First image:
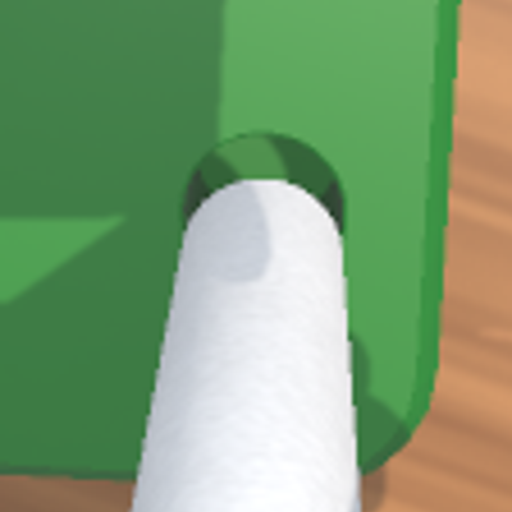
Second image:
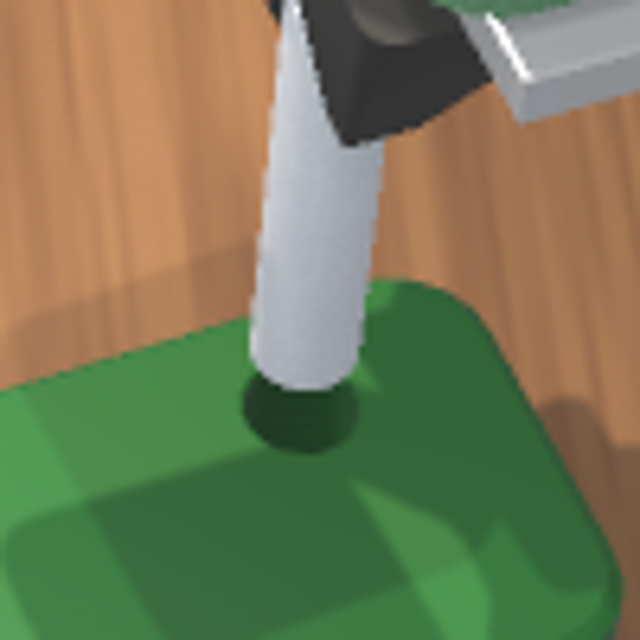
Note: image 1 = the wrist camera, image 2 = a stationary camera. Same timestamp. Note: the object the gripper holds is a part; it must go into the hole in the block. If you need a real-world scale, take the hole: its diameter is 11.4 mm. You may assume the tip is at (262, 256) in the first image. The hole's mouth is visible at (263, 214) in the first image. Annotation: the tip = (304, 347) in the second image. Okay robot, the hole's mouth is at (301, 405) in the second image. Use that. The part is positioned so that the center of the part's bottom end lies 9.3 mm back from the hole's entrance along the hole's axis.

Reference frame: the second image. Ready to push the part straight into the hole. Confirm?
Yes. It's lined up and straight, so push it straight in.
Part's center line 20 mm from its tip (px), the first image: (254, 388)
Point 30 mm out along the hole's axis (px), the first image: (251, 399)
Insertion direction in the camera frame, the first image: [0.05, -0.19, 0.98]
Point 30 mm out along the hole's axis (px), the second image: (323, 212)
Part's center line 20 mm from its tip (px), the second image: (319, 216)
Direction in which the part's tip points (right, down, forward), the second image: [-0.08, 0.61, 0.79]
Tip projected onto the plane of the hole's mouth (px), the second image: (297, 405)
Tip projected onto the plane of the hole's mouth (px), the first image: (265, 209)
